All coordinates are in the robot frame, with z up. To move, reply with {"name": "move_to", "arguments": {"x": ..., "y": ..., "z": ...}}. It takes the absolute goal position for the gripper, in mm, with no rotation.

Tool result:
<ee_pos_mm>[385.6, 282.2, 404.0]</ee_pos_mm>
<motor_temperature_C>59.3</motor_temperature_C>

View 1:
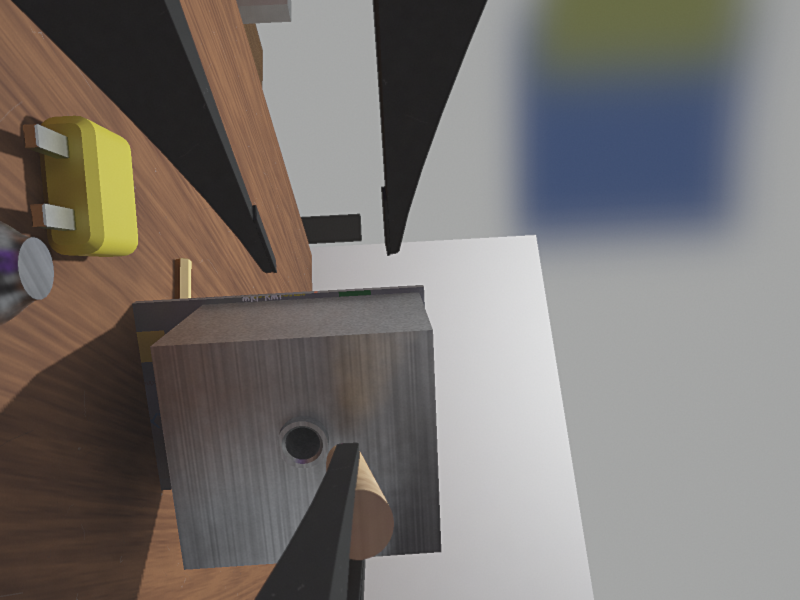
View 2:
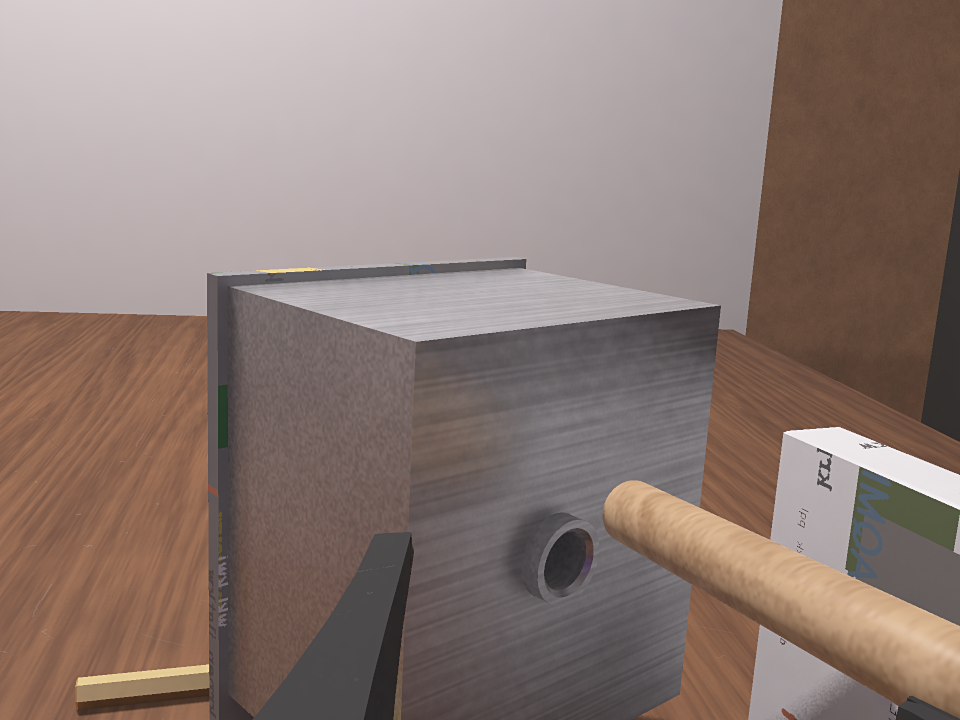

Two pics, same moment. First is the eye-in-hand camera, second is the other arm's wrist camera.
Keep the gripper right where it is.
{"name": "move_to", "arguments": {"x": 385.6, "y": 282.2, "z": 404.0}}
